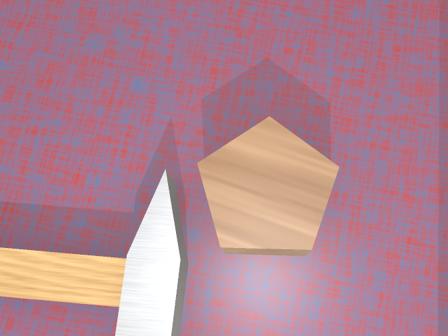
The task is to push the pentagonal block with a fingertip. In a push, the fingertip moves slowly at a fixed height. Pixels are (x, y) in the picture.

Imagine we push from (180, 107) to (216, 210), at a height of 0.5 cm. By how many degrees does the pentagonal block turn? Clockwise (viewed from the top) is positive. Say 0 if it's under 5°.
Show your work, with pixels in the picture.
In the picture, it goes mostly down.
The center of mass is at (267, 194).
The push's line passes left of the center of mass.
Pushing down, left of the center of mass, turns it counterclockwise.
Answer: -35
